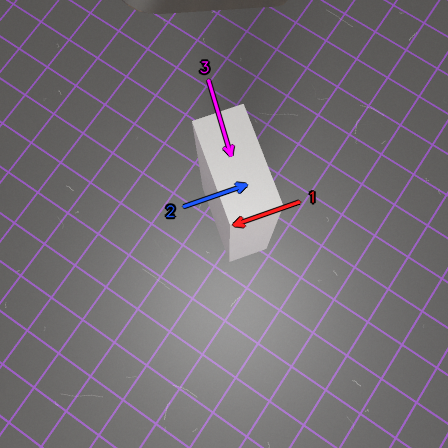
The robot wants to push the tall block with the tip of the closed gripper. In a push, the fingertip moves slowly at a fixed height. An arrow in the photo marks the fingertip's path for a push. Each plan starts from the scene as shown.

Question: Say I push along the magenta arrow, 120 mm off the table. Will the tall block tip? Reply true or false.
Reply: true

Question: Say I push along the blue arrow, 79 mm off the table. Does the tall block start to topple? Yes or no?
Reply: Yes

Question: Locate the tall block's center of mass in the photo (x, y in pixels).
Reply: (235, 195)
